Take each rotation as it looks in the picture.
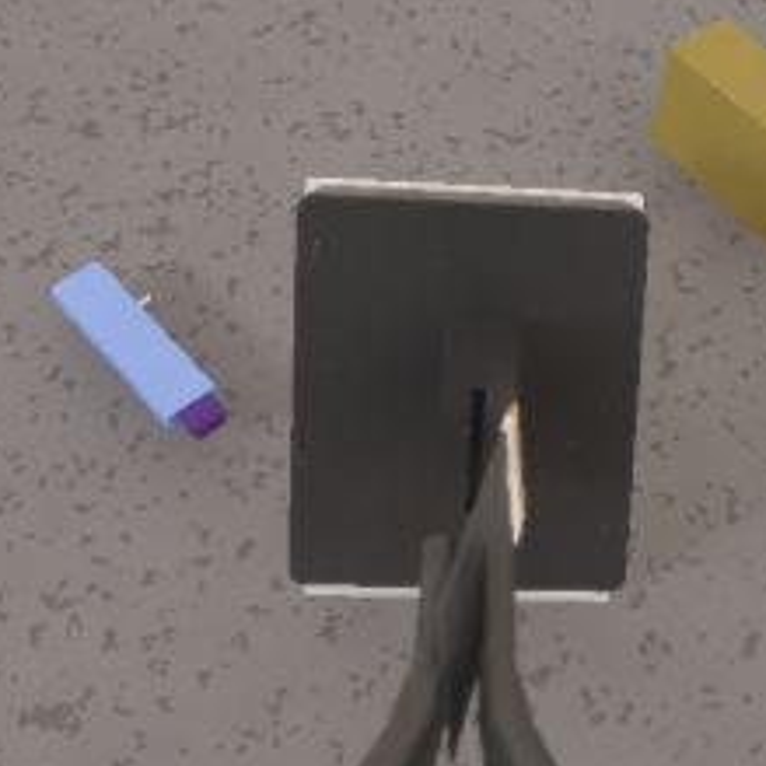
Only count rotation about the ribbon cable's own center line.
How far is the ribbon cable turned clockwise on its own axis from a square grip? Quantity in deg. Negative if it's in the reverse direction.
-6
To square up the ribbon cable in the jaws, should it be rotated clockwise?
Yes
